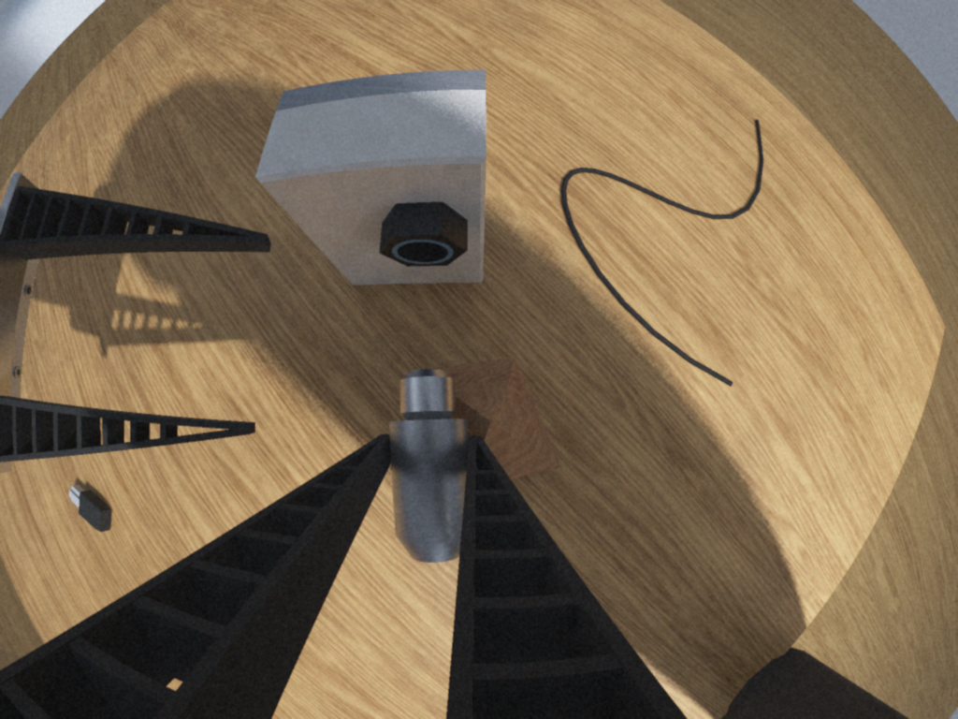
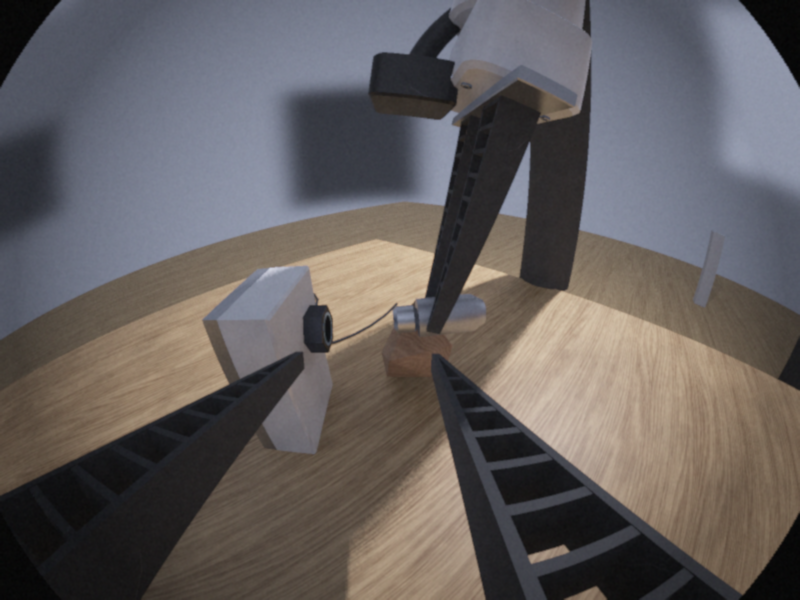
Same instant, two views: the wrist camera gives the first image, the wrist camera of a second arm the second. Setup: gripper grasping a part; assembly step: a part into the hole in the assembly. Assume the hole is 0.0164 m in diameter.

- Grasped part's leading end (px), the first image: [426, 372]
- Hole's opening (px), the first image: [422, 252]
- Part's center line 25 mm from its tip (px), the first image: [430, 459]
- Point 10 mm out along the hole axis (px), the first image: [421, 281]
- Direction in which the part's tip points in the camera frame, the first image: [-0.05, -0.98, 0.18]
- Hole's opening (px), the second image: [328, 328]
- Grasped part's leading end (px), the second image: [393, 320]
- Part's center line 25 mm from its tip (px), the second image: [436, 316]
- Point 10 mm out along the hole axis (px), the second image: [344, 328]
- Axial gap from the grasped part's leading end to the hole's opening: 38 mm
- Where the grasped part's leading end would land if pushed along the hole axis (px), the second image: [328, 321]
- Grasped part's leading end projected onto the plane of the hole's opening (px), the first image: [430, 248]

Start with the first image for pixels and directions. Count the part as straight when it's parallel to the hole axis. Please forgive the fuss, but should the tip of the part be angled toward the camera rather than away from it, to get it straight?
Yes

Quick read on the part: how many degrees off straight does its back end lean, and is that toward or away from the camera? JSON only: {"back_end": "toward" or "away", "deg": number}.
{"back_end": "toward", "deg": 2.7}

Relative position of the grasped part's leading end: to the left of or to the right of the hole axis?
Right

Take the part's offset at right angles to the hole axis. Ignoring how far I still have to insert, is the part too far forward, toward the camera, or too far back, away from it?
It's too far forward.

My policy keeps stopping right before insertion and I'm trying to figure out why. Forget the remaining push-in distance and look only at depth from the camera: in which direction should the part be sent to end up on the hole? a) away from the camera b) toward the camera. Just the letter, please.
a

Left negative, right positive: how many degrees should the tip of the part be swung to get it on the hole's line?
2.6°

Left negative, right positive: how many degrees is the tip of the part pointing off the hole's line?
-2.6°

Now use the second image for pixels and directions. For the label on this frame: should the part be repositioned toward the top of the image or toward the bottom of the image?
Bottom

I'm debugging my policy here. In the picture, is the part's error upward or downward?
Upward

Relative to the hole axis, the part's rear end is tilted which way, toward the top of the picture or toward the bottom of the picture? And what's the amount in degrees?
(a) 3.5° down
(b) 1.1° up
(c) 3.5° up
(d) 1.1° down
c

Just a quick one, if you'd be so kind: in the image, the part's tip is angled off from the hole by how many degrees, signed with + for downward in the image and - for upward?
+3.5°
